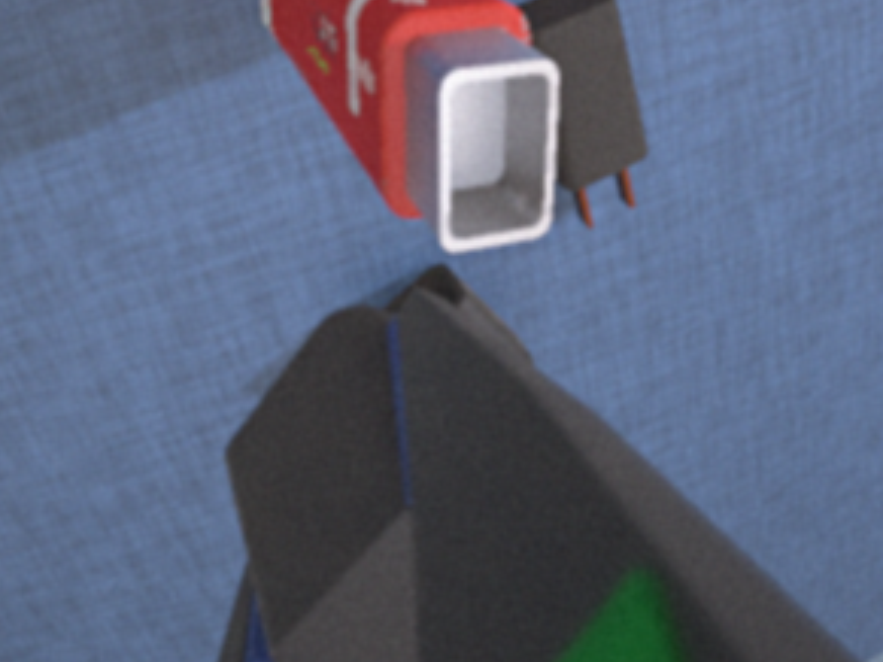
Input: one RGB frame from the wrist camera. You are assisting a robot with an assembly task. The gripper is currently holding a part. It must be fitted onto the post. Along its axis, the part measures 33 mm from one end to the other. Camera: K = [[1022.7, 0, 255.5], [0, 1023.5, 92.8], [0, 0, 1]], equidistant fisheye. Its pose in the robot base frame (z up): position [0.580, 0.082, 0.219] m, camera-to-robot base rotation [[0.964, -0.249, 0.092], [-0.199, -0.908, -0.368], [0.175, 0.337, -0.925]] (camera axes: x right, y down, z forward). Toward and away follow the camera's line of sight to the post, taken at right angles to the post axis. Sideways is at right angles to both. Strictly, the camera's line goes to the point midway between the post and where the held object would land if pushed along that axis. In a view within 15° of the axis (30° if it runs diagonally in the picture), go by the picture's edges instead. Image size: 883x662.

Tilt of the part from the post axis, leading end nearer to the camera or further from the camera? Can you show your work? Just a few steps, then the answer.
If it were straight, the part would be seen about 40° from end-on
It's seen about 45° from end-on
Its tail end leans 45 - 40 = 5° further from the camera, so its leading end points nearer to the camera
=> nearer

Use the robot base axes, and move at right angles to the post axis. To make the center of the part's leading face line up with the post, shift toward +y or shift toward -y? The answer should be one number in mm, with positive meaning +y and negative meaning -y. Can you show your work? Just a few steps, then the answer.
Move to the right ≈ 34.3 mm, along [0.94, 0.33, 0.00]
Move further from the camera ≈ -15.5 mm, along [0.33, -0.94, 0.00]
y: 34.3 × 0.33 + -15.5 × -0.94 = 25.9 mm
=> 25.9

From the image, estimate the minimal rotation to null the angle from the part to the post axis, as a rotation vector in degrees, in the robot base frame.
[-4, 1, 0]

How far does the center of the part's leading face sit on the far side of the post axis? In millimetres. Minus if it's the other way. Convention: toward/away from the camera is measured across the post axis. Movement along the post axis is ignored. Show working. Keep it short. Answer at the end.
Leading end at (340, 408), post at (499, 158)
Gap along the axis ≈ 6.5 mm
Pushed straight on, it lands at (328, 380)
Its miss has a component of 96.5 px further from the camera
Scale that way ≈ 6.21 px/mm
Offset = 96.5 / 6.21 = 15.5 mm
=> 15.5

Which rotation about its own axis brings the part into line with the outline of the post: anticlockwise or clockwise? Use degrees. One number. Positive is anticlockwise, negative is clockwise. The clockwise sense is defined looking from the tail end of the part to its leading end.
35

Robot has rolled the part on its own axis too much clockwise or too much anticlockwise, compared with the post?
clockwise

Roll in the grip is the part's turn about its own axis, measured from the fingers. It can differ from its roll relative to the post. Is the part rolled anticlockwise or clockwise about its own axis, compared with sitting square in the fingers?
clockwise

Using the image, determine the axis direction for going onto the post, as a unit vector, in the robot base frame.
[0.00, 0.00, -1.00]

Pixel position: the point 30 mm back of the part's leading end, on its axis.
(407, 583)

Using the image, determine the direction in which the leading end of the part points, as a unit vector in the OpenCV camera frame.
[-0.18, -0.41, 0.90]

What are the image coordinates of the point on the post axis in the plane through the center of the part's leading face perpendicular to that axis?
(519, 179)
